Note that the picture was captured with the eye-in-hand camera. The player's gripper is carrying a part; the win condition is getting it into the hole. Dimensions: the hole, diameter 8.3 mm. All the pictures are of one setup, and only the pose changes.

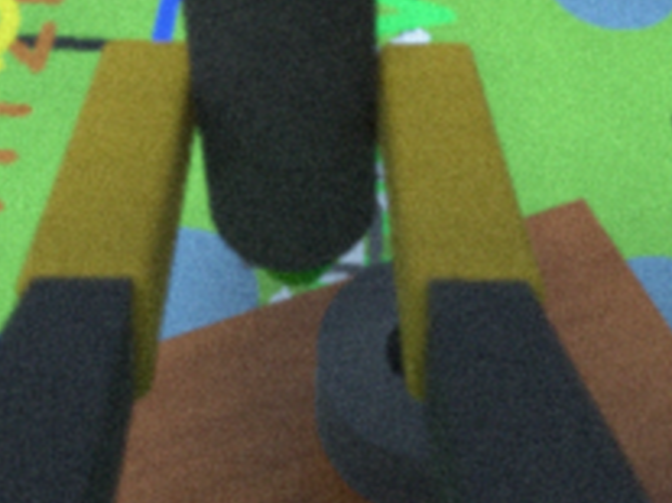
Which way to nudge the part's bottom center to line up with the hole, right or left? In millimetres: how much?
12.9 mm right
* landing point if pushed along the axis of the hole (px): (296, 346)
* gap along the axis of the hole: 14.8 mm

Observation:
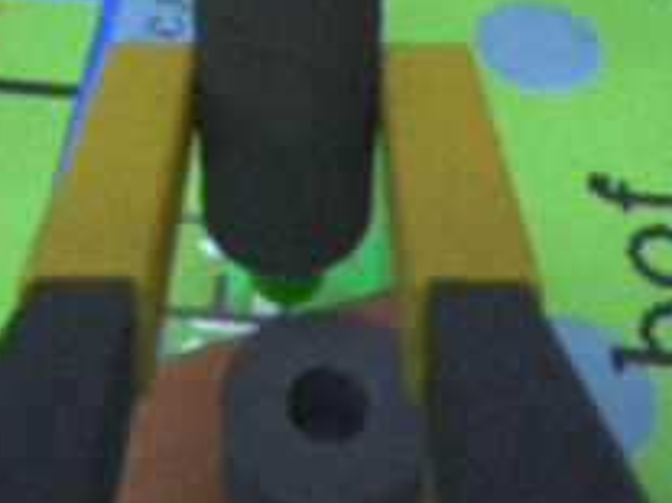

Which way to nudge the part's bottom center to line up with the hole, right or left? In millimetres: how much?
5.0 mm right
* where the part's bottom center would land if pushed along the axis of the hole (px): (277, 410)
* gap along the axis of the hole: 21.2 mm

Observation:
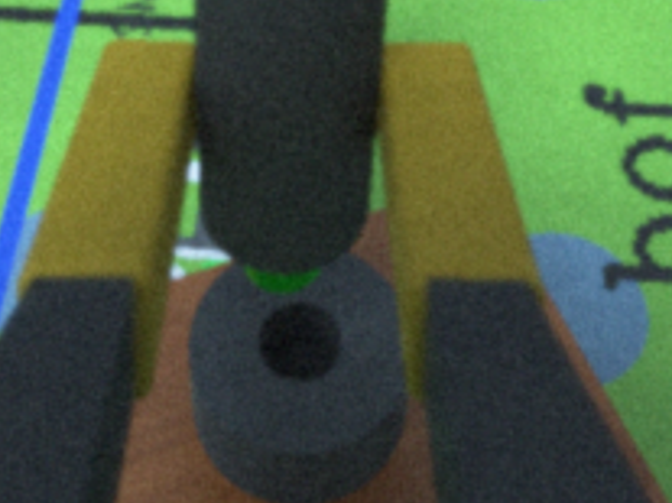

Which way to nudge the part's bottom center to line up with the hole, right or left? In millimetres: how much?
1.7 mm right
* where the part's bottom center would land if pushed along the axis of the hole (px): (282, 333)
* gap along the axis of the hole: 12.6 mm

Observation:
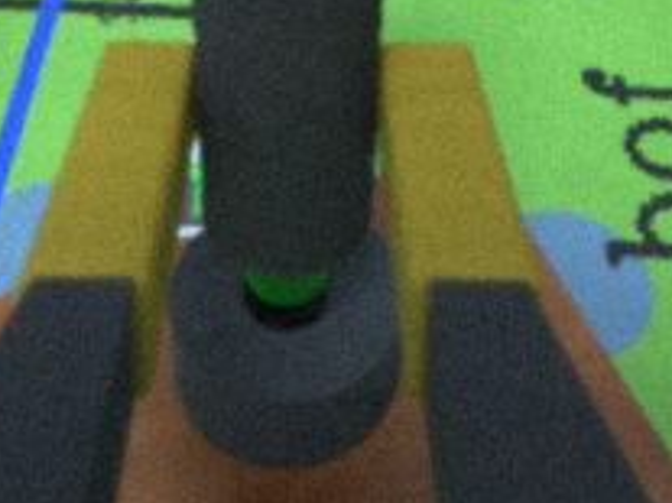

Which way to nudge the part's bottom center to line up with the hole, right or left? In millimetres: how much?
0.0 mm
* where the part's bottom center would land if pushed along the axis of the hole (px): (286, 292)
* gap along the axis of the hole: 2.8 mm

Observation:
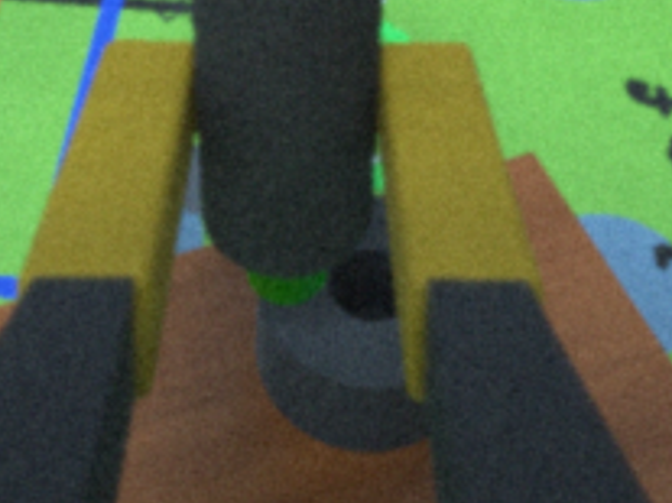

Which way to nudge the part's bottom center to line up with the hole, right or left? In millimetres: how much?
8.0 mm right
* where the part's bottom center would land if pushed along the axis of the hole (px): (283, 324)
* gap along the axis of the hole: 7.7 mm

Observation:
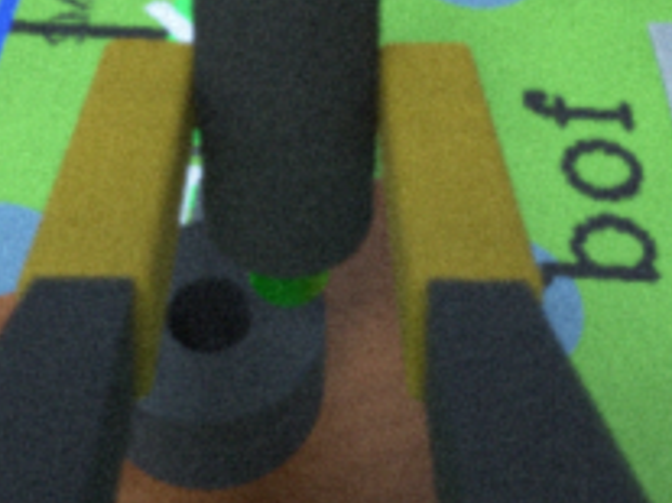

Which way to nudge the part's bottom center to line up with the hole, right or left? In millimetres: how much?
7.4 mm left
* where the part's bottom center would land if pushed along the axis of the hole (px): (288, 315)
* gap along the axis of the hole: 6.0 mm

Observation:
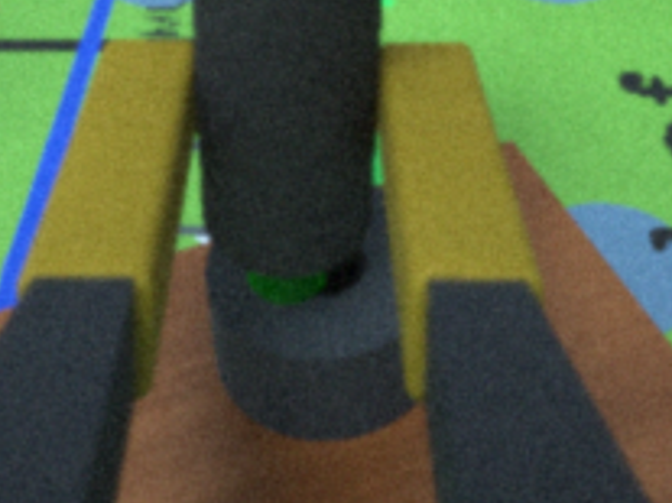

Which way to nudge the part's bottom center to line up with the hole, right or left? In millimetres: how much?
3.3 mm right
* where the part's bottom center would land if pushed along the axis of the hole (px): (287, 277)
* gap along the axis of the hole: 0.6 mm

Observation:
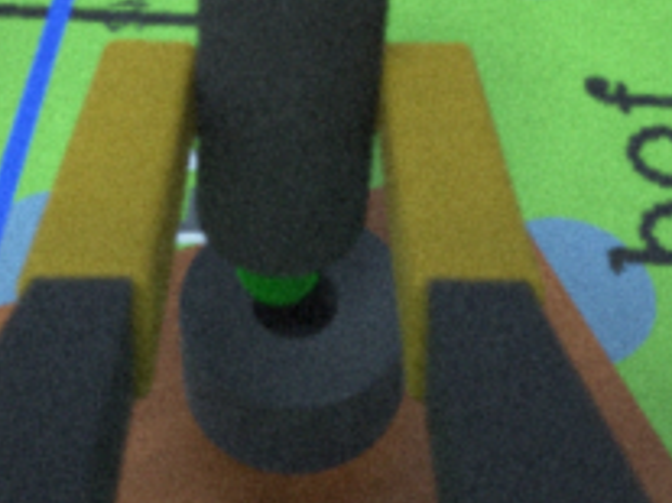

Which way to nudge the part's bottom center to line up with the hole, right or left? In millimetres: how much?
1.6 mm right
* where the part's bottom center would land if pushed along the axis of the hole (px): (278, 305)
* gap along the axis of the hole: 5.0 mm
